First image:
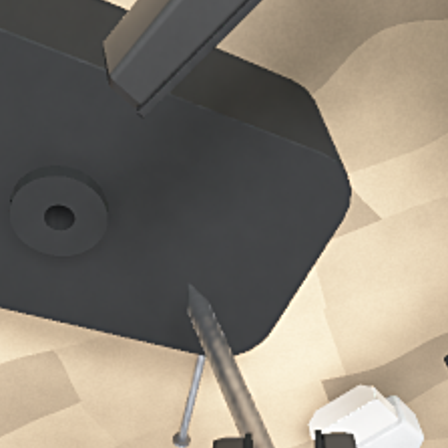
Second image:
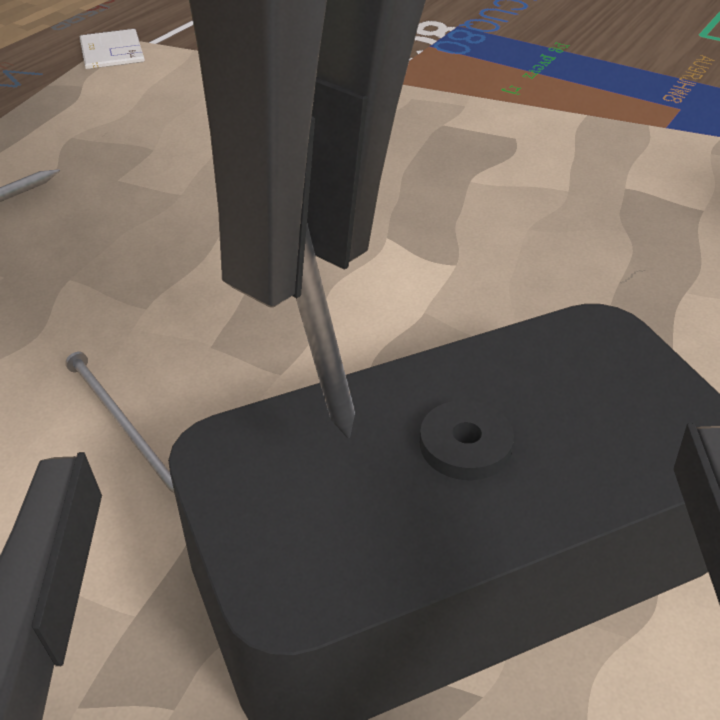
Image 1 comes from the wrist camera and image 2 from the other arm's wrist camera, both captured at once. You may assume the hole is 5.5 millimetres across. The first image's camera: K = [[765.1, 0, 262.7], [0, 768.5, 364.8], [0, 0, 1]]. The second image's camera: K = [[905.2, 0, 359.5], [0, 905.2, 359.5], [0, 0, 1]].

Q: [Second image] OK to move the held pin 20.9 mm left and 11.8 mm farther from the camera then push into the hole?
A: Not yet. That move goes the wrong way. Swing the held pin's tail end 8° right and 8° farther from the camera, pivoting on its tip. Shift the held pin 20.9 mm right and 11.8 mm farther from the camera. Then slide it straight in.
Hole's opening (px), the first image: (59, 217)
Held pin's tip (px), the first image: (188, 284)
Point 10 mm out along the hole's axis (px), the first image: (58, 251)
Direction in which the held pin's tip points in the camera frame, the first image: [-0.34, -0.70, 0.63]
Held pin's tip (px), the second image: (348, 436)
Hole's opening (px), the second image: (467, 432)
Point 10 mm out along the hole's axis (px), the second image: (471, 394)
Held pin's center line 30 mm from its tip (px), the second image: (315, 315)
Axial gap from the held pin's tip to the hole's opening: 10.1 mm
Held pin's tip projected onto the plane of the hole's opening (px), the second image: (349, 475)
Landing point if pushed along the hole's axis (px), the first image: (183, 251)

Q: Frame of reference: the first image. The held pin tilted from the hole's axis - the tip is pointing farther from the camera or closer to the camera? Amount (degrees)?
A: Closer, 1°
